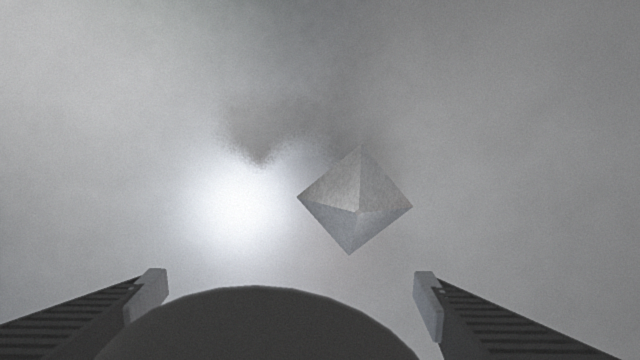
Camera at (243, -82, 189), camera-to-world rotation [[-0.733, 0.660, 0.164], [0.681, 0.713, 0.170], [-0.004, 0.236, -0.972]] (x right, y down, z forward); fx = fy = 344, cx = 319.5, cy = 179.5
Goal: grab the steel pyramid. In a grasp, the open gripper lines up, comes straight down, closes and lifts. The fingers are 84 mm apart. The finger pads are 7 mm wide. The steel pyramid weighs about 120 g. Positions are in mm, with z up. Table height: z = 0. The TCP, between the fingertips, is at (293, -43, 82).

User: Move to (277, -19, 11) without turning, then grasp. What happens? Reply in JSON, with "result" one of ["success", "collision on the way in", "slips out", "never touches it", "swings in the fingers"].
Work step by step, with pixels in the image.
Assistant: Open fingertips: (276, 224) and (430, 225)
Their height above the table: 11 mm
Way in: clear.
The fingers overlap it by 5 mm from their tips.
They meet a corner or a slope.
That's too steep for friction to hold.
Answer: {"result": "slips out"}

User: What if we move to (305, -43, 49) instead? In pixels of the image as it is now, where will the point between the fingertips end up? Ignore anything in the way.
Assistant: (276, 260)

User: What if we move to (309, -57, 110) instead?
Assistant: (203, 339)
